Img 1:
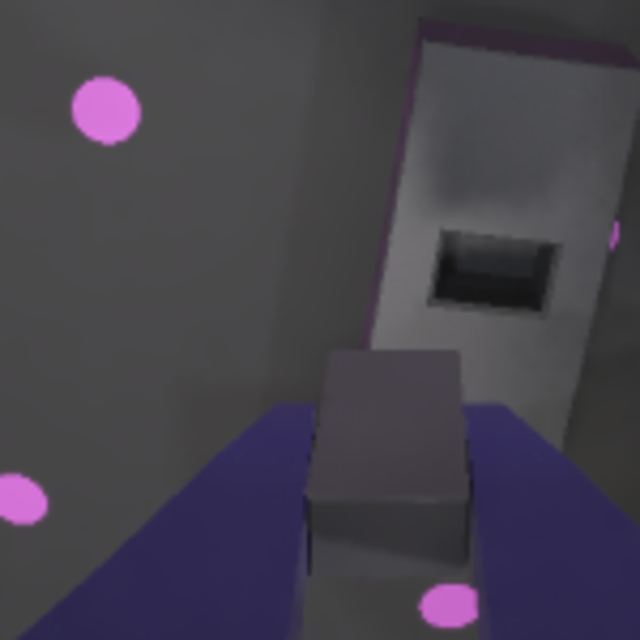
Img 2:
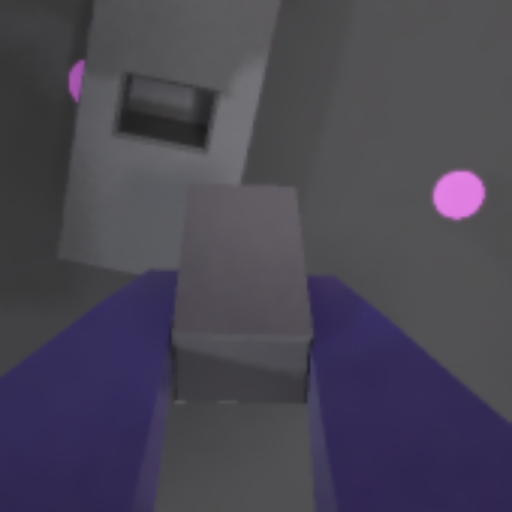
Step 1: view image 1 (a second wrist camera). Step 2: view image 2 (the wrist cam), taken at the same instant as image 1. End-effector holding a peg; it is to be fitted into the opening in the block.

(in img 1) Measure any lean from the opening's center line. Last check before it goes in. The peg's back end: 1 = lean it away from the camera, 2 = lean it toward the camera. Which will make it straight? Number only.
1
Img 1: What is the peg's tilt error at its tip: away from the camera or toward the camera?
The tip is off by 4° away from the camera.
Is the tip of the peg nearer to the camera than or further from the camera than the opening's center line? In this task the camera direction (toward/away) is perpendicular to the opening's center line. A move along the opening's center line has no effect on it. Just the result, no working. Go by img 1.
Nearer
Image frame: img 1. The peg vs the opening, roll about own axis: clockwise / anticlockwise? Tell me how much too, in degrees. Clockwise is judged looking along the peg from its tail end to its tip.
Anticlockwise, 9 degrees
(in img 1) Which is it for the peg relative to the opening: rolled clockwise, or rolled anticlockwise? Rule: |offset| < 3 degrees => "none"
Anticlockwise
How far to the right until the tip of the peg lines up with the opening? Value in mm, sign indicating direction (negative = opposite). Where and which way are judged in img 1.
11.0
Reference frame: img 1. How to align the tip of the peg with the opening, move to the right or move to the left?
Right
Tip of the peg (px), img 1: [394, 384]
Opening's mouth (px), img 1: [494, 275]
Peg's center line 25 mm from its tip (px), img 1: [387, 523]
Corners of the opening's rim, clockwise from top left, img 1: [445, 235], [556, 248], [542, 313], [432, 301]
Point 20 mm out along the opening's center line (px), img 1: [512, 356]
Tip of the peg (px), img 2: [240, 213]
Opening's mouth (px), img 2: [165, 113]
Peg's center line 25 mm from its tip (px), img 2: [241, 355]
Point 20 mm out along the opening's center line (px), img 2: [146, 169]
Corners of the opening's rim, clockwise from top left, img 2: [125, 76], [215, 94], [203, 150], [116, 133]
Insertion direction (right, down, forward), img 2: [-0.03, -0.37, 0.93]
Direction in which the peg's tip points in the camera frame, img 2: [-0.06, -0.42, 0.90]
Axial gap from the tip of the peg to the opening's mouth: 27.8 mm
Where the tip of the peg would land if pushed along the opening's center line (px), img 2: [247, 127]
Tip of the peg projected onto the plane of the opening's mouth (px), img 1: [391, 266]
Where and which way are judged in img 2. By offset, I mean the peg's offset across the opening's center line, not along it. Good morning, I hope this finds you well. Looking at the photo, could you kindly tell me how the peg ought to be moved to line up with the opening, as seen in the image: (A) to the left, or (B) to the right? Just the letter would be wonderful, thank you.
A
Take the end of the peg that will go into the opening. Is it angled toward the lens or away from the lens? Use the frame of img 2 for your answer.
Toward the lens
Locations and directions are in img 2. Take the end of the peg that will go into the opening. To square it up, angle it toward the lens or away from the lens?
Away from the lens
